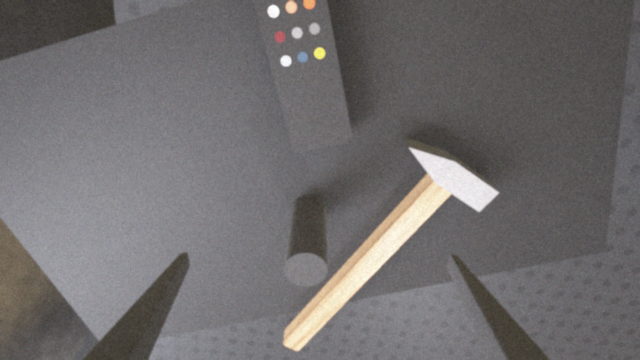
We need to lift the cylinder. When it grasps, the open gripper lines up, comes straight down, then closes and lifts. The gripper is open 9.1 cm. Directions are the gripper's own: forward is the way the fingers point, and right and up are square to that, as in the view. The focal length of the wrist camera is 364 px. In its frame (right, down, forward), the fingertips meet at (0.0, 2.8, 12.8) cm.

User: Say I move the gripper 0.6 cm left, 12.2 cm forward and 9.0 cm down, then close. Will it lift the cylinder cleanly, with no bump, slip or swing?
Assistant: Yes

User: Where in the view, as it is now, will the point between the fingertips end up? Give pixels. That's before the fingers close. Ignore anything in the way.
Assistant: (310, 247)

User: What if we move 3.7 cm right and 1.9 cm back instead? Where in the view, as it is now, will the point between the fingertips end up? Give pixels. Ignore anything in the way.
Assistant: (441, 301)

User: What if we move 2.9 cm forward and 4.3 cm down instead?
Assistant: (318, 290)

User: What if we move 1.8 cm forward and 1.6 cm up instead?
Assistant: (319, 194)

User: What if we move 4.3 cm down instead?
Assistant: (318, 343)

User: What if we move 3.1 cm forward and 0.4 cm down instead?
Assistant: (319, 219)

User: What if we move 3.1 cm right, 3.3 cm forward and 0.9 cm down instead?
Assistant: (389, 227)

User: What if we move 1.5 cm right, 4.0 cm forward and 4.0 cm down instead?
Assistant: (349, 270)
